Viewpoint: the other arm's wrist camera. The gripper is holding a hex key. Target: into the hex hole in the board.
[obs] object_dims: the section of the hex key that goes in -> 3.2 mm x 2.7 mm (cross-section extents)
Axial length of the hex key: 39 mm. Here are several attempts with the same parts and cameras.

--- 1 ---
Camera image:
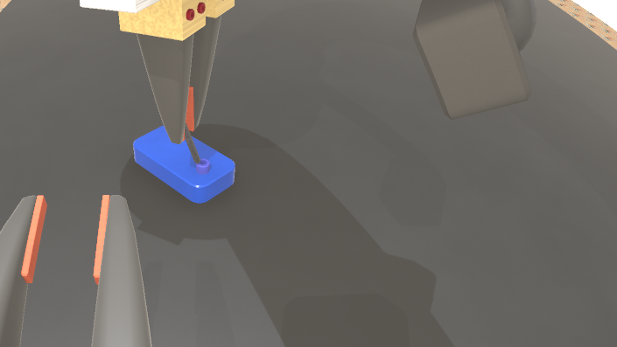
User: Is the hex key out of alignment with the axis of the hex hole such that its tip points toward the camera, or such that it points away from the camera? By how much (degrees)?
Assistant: away, 13.8°
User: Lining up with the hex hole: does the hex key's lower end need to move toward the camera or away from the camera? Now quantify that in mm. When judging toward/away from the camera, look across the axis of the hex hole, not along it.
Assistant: away, 1.8 mm

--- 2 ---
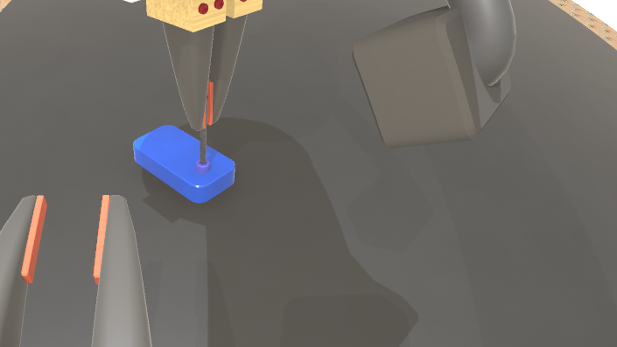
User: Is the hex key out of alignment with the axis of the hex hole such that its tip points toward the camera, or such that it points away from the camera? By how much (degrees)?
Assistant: 0.0°
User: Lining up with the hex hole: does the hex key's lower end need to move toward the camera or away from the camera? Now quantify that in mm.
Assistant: 0.0 mm

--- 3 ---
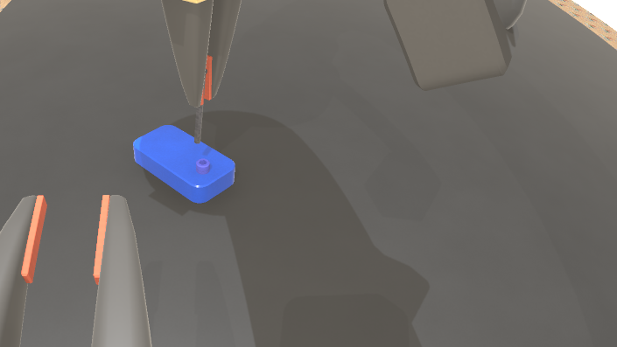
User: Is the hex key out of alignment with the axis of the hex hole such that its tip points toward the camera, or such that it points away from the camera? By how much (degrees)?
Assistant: toward, 5.4°
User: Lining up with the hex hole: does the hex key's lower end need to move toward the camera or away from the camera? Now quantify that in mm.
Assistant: toward, 3.1 mm

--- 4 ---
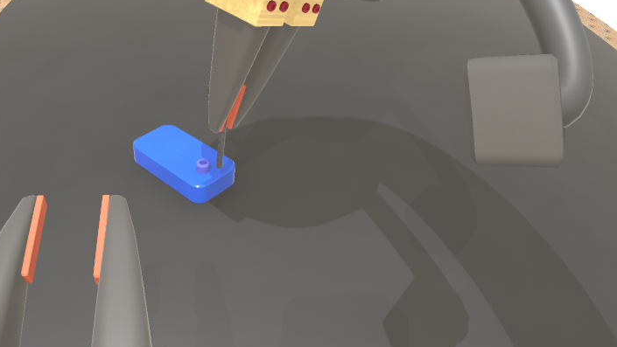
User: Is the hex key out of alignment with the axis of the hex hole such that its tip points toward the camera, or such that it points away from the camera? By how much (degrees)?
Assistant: toward, 2.9°
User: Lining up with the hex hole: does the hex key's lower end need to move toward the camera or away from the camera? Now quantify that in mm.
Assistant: away, 6.5 mm

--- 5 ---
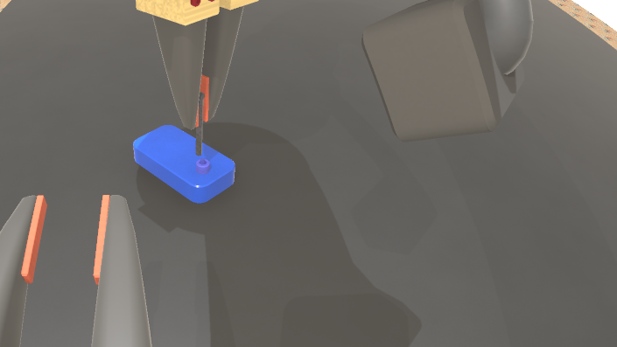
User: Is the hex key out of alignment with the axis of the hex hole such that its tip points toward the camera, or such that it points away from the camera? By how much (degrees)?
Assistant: away, 11.1°
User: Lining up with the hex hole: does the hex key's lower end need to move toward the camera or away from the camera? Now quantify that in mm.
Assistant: away, 0.9 mm
